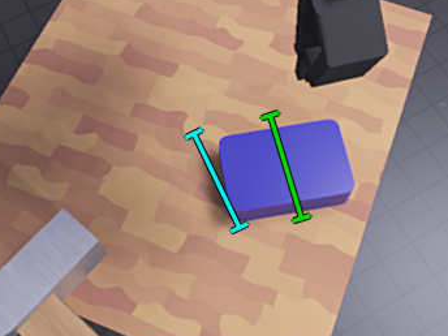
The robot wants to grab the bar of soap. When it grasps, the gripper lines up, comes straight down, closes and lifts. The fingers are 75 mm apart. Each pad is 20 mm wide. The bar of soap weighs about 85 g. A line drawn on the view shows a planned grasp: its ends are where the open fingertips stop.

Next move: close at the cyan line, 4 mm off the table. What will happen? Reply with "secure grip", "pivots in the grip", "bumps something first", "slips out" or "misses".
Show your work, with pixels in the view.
Open fingertips: (193, 133) and (239, 227)
Way in: clear.
The fingers overlap it by 20 mm from their tips.
They meet a corner or a slope.
That's too steep for friction to hold.
Answer: slips out
